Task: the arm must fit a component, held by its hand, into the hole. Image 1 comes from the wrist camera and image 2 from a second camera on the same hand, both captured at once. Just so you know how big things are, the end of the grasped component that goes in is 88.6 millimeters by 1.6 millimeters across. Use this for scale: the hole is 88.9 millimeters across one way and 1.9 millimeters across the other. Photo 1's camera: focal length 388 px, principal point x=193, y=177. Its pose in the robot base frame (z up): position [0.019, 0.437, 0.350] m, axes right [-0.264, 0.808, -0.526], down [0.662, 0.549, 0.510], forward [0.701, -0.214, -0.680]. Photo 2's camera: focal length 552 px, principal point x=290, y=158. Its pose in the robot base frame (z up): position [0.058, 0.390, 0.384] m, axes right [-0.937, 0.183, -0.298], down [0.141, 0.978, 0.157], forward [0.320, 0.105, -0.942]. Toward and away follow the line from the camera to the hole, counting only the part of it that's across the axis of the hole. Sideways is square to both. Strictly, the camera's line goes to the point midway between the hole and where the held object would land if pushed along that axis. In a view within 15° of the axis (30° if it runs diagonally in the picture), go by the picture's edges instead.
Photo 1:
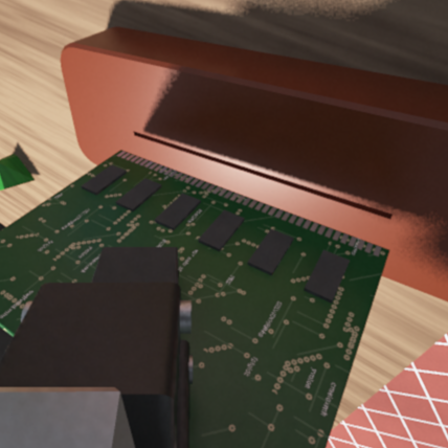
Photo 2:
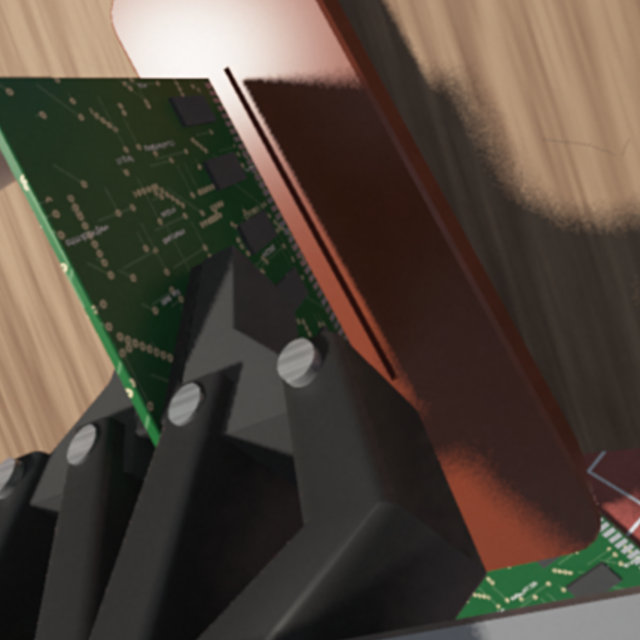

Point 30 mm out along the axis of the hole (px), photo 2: x=270, y=263
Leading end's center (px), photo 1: x=232, y=192
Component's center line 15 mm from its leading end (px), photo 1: x=206, y=221
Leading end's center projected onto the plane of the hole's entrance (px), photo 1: x=248, y=175
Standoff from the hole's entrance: 10.7 mm
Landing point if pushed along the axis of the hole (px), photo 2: x=308, y=233
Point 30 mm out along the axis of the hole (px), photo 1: x=193, y=224
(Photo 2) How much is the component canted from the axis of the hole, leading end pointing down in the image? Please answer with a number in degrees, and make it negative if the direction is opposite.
1
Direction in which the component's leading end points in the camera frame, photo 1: [0.54, -0.50, 0.67]
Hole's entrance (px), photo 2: x=310, y=223
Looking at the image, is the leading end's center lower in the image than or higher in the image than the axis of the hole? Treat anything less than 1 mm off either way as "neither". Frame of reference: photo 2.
Lower
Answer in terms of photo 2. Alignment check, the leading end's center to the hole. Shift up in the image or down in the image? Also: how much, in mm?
2.6 mm up
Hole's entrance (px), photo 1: x=242, y=168
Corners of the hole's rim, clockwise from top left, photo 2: x=225, y=75, x=231, y=71, x=395, y=372, x=388, y=374
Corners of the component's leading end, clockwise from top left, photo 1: x=126, y=151, x=381, y=246, x=379, y=250, x=126, y=154
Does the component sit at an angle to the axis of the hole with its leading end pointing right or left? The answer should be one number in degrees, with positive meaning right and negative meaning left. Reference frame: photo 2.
0
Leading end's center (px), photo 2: x=295, y=246
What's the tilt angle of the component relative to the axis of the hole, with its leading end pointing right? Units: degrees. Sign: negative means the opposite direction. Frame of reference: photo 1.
1
